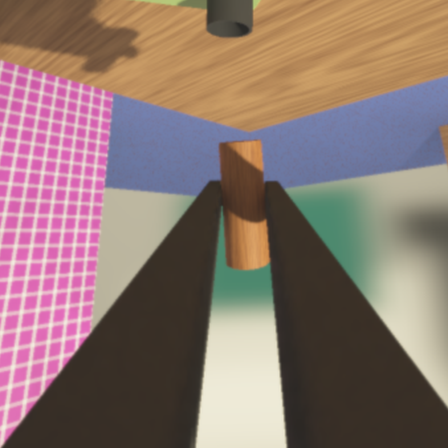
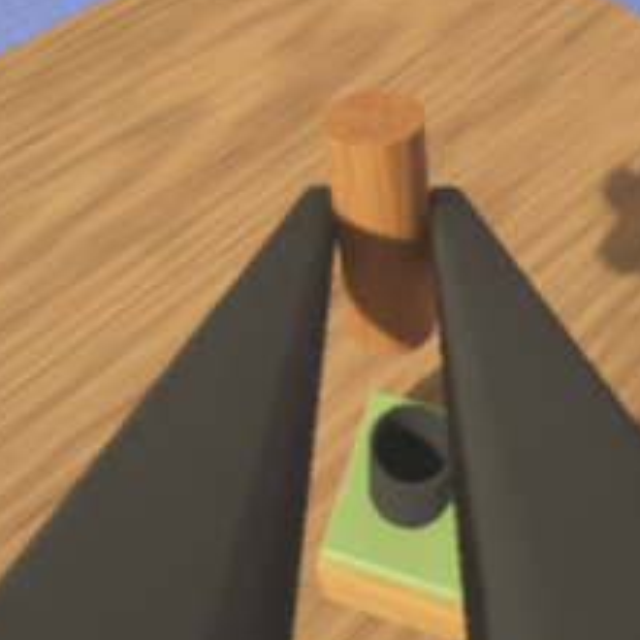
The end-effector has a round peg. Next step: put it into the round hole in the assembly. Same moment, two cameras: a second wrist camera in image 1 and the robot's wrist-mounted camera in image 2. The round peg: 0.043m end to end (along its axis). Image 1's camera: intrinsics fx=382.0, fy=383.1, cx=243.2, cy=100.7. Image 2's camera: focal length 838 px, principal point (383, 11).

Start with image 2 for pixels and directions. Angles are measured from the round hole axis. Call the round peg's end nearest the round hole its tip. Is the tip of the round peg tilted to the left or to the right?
The tip is tilted to the right.
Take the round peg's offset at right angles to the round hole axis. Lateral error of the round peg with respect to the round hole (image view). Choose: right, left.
Left
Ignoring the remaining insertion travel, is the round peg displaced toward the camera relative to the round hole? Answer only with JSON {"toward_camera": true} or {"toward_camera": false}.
{"toward_camera": true}
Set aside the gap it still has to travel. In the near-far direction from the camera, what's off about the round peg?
It's too near the camera.
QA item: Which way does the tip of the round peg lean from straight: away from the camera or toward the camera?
The tip leans 8° toward the camera.
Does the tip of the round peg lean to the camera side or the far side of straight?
It leans to the camera side, by 8°.
